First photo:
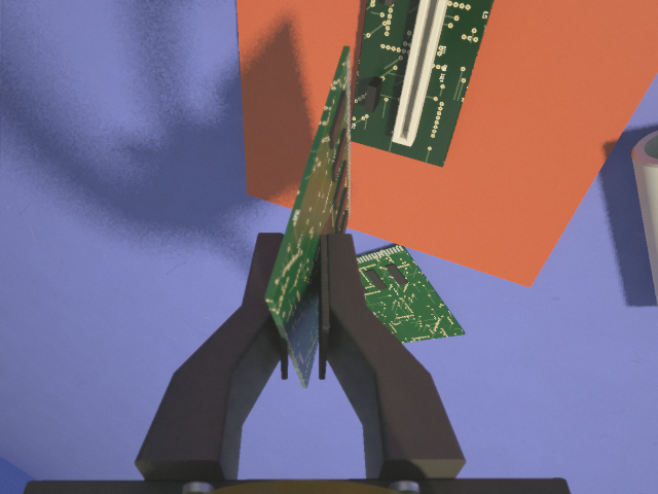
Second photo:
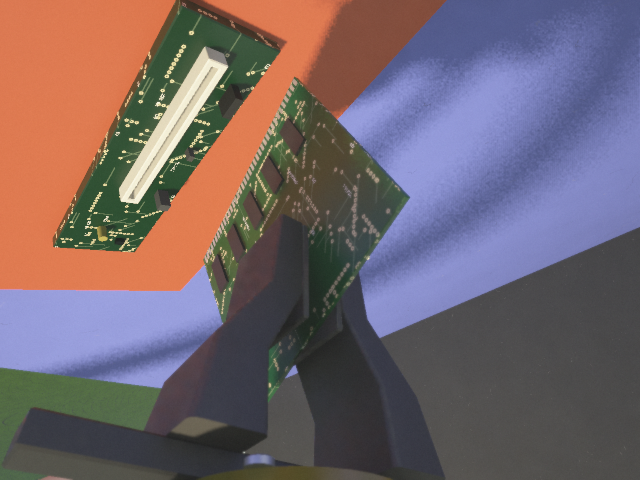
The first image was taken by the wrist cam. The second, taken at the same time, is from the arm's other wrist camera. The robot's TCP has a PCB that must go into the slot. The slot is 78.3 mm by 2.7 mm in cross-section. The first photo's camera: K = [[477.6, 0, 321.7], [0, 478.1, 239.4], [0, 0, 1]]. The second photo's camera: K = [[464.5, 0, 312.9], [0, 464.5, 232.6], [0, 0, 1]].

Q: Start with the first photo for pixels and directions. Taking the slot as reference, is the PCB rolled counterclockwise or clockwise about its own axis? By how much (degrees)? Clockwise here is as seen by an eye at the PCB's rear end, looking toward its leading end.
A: 2 degrees counterclockwise
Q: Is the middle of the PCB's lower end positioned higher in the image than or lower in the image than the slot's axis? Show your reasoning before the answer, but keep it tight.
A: Leading end at [348, 145], slot at [424, 37]
Gap along the axis ≈ 35.7 mm
Pushed straight in, it lands at [380, 97]
Its miss has a component of 66.3 px down in the image
Scale that way ≈ 2.78 px/mm
Offset = 66.3 / 2.78 = 23.8 mm
Answer: Lower
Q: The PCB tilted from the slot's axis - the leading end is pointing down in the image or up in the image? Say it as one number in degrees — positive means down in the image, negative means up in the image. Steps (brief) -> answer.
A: Leading end at [348, 145]
50 mm back along its center line: [310, 285]
If it were straight, that would be at [280, 245]
The difference has a component of 40.4 px down in the image
At about 2.63 px/mm, that's 40.4 / 2.63 = 15.4 mm
Its rear end leans asin(15.4 / 50) = 18° that way, so its leading end points up in the image
Answer: -18
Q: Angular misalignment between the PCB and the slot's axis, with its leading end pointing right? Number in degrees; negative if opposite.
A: -8
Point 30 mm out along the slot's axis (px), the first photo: [400, 74]
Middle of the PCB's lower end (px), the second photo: [246, 177]
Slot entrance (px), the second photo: [168, 142]
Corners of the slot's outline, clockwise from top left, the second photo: [211, 68], [218, 71], [135, 199], [129, 198]
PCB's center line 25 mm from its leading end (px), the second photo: [267, 218]
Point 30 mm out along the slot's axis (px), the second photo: [182, 201]
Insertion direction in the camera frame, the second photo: [-0.32, -0.83, 0.46]
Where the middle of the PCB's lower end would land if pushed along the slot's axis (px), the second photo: [222, 106]
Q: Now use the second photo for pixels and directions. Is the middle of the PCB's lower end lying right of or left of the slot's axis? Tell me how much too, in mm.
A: 24.0 mm right
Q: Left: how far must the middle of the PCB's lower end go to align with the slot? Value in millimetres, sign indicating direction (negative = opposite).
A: 24.0
